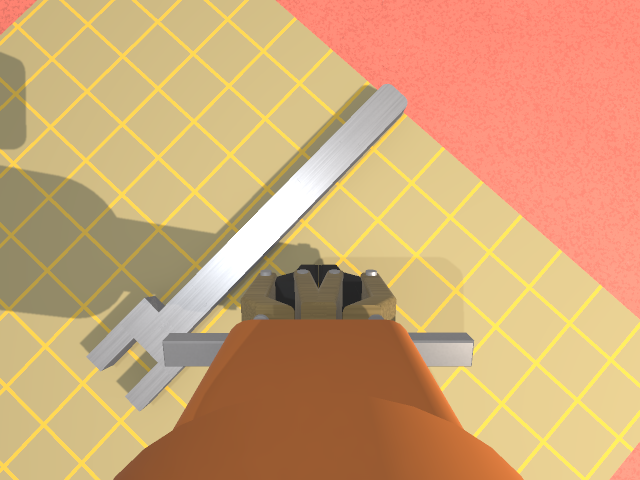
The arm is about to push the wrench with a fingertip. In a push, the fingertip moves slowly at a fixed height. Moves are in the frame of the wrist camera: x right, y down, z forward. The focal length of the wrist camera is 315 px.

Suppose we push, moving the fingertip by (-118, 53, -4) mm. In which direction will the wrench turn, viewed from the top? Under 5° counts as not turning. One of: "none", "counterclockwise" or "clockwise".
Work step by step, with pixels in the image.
The push goes from (318, 286) to (69, 399).
In the image, it goes mostly left.
The center of mass is at (249, 246).
The push's line passes below the center of mass.
Pushing left, below the center of mass, turns it clockwise.
Answer: clockwise
